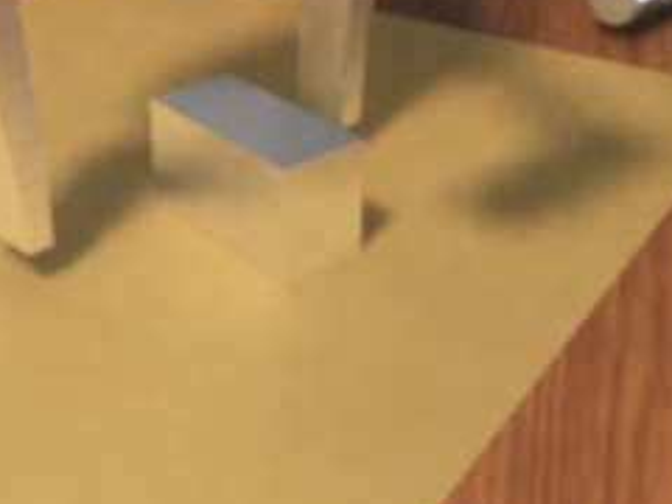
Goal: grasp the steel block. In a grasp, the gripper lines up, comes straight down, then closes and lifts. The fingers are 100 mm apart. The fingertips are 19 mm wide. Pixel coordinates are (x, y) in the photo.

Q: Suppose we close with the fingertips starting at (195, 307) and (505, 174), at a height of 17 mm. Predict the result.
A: The fingers miss it, and close on air.
